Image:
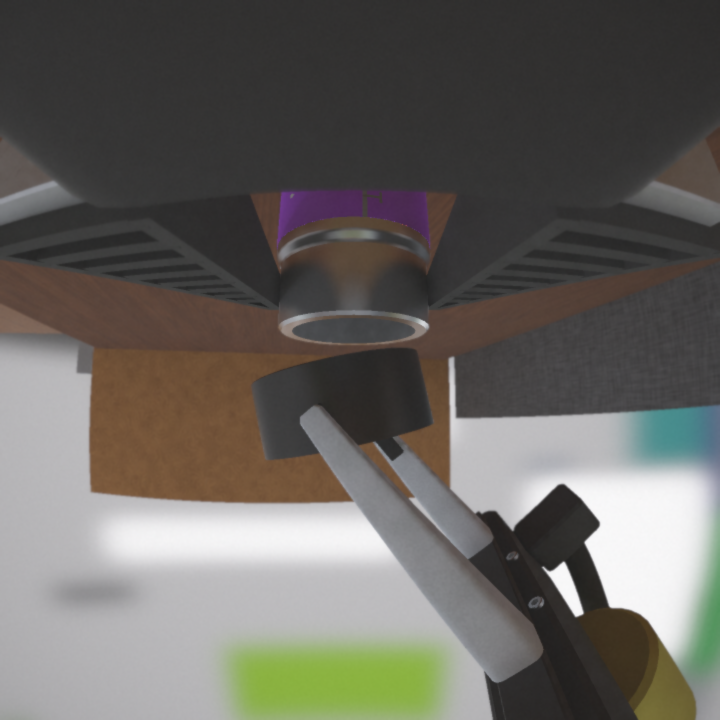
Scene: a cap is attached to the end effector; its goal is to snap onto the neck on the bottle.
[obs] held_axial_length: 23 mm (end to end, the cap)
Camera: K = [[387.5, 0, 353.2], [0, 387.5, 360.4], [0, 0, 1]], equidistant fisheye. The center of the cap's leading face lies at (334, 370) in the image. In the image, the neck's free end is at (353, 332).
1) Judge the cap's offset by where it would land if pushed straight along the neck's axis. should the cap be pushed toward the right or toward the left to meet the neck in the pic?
toward the right

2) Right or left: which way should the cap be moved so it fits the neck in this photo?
right

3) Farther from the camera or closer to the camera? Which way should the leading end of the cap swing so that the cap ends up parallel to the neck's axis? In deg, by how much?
closer, 1.3 deg
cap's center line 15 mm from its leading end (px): (344, 417)
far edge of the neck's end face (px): (352, 345)
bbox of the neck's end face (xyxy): [281, 314, 425, 345]
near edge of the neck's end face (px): (355, 314)
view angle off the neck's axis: 78.2 deg
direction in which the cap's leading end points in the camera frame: [-0.21, -0.97, 0.15]
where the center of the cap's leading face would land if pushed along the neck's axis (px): (334, 333)
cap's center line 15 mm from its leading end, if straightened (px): (334, 418)
